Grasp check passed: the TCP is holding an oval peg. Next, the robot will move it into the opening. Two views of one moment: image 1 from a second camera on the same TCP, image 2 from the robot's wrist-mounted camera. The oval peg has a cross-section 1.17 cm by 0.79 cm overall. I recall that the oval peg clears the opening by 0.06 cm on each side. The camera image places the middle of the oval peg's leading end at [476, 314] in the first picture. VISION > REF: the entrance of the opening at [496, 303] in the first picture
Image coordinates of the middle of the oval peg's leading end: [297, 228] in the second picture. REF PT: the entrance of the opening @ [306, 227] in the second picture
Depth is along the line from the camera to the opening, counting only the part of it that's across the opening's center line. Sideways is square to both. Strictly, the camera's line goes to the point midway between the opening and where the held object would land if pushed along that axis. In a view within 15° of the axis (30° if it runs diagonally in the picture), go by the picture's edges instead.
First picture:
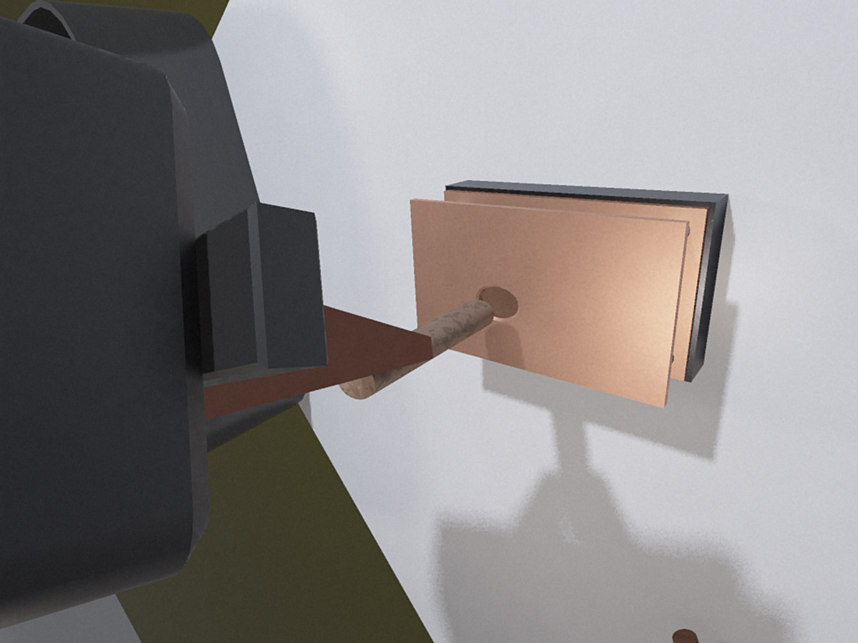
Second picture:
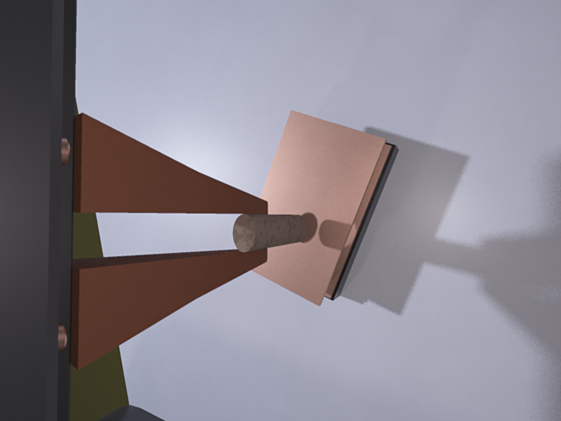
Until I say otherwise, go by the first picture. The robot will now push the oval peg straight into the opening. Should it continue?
No. Roll the oval peg 21° clockwise, as seen from its rear end. Then guide it straight in.
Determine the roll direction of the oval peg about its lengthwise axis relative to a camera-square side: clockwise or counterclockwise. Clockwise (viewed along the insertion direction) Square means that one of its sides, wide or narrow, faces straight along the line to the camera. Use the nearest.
Clockwise
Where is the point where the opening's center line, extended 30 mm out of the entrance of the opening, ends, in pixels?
[430, 340]
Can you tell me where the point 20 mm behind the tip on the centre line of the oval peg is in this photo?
[429, 340]
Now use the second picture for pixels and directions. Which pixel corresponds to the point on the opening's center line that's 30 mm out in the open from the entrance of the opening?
[278, 230]
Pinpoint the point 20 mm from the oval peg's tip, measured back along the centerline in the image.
[277, 230]
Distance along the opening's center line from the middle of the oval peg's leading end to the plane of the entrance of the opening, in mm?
10.2 mm
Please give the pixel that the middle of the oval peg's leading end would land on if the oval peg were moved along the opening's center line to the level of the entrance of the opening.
[306, 227]
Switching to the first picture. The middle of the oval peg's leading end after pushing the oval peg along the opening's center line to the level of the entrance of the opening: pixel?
[496, 303]
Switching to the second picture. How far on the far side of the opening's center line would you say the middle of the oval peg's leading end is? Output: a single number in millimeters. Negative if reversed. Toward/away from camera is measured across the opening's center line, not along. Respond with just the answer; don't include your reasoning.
0.1
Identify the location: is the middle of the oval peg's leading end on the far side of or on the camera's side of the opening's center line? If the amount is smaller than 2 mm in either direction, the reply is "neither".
neither
